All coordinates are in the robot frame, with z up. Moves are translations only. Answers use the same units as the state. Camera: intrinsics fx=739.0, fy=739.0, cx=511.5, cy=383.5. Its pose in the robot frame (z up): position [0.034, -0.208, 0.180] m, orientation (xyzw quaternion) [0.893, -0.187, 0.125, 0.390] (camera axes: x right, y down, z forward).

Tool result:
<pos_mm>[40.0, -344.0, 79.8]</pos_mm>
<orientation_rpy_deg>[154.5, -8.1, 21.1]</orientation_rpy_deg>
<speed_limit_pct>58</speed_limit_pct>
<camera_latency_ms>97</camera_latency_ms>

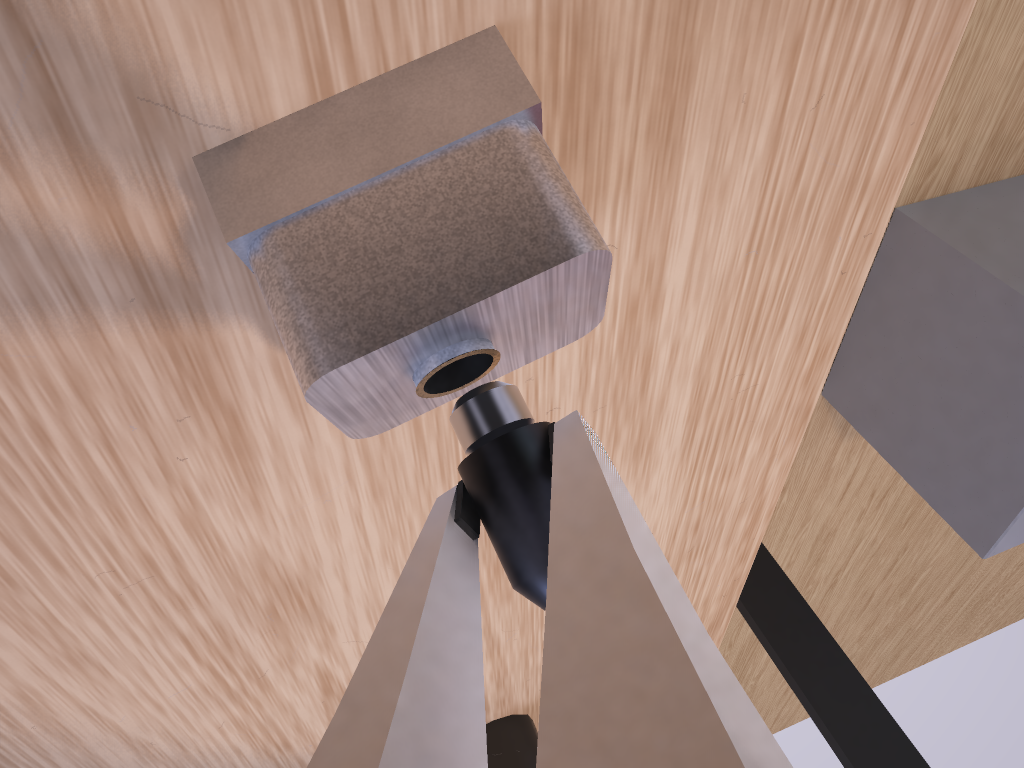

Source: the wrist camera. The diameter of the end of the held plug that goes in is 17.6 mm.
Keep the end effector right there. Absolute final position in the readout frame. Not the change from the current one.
[40.0, -344.0, 79.8]
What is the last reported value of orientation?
[154.5, -8.1, 21.1]
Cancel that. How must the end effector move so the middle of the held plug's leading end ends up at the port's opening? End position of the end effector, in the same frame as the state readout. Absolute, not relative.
[37.9, -343.7, 71.1]
